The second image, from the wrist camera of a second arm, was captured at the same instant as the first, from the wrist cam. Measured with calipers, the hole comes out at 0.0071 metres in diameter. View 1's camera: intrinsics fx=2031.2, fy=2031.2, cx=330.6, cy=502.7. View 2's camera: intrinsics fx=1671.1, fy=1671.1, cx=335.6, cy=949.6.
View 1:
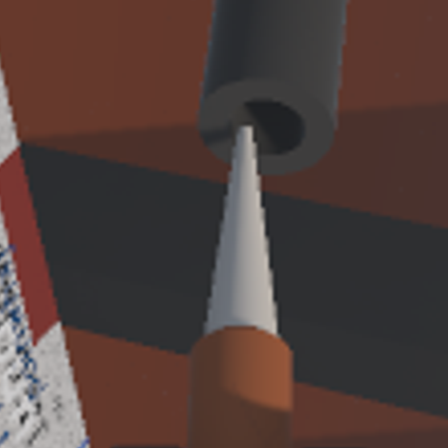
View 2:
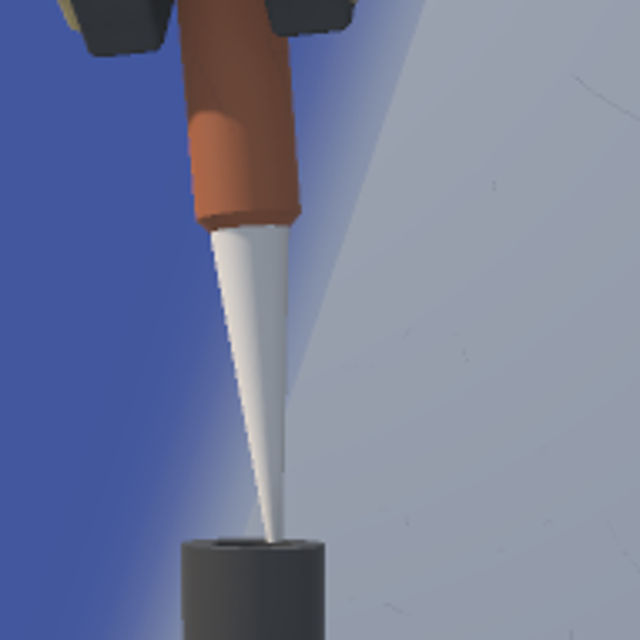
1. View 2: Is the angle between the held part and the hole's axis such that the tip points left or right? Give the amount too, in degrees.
4.6° right
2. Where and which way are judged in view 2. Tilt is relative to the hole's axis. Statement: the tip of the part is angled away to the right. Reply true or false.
true
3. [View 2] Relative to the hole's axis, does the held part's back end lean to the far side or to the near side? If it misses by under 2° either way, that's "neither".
neither
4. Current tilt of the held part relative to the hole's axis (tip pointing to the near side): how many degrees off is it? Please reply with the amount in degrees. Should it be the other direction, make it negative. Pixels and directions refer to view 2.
1.2
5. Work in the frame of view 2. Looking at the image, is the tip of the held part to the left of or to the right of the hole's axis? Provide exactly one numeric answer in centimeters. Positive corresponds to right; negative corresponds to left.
0.18
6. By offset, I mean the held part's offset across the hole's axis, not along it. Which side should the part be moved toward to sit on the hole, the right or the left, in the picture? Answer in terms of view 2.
left
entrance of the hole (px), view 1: [265, 128]
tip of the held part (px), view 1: [244, 130]
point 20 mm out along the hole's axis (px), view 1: [244, 306]
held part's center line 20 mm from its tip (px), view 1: [241, 309]
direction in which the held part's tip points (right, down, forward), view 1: [-0.01, -0.84, 0.54]
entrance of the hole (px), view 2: [252, 543]
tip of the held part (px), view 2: [274, 541]
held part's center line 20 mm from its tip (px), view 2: [254, 285]
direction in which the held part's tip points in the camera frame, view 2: [0.07, 0.95, 0.30]
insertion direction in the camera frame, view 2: [-0.01, 0.95, 0.31]
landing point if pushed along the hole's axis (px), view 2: [275, 544]
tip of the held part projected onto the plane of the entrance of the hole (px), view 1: [245, 128]
